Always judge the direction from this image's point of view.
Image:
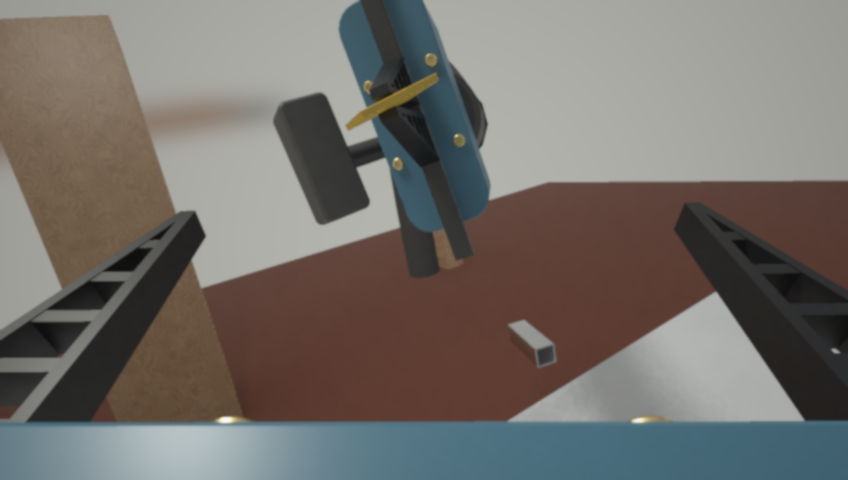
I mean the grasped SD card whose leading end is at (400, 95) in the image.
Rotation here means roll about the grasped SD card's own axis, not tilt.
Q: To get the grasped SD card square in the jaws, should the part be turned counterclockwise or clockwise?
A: Clockwise
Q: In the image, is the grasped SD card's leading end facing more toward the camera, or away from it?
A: Toward
